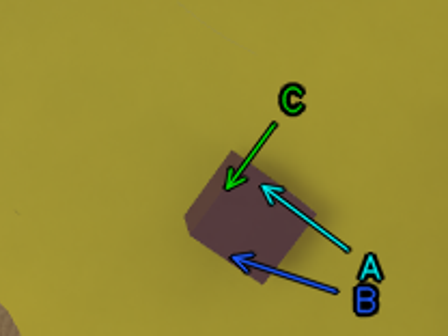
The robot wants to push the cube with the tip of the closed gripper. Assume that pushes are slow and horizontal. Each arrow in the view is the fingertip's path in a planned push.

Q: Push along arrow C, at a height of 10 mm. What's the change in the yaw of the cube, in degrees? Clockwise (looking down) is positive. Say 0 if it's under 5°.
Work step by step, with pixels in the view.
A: The push goes from (274, 124) to (227, 187).
In the view, it goes mostly down.
The center of mass is at (247, 214). Projected to the push's height, it's at (244, 211).
The push's line passes left of the center of mass.
Pushing down, left of the center of mass, turns it counterclockwise.
Answer: -36
